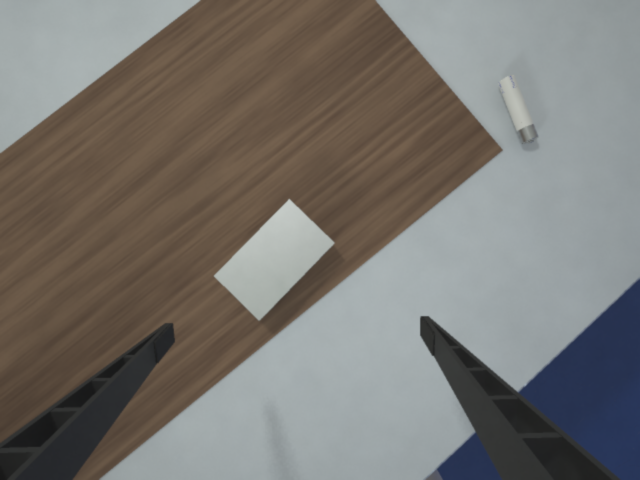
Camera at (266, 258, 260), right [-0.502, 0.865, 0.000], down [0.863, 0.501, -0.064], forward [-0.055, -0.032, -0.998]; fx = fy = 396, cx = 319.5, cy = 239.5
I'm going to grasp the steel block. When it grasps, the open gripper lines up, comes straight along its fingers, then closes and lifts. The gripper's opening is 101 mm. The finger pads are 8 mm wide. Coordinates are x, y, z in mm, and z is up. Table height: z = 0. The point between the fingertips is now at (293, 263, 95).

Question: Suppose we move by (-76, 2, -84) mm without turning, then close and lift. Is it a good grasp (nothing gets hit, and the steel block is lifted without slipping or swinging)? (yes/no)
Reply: no
